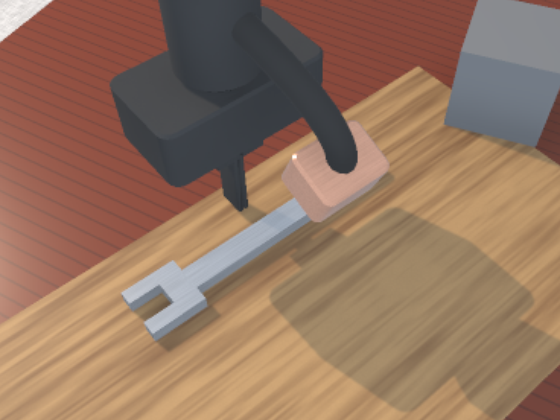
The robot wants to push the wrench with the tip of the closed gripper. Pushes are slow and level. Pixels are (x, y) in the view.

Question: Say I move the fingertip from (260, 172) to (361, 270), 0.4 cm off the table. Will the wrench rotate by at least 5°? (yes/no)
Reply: yes
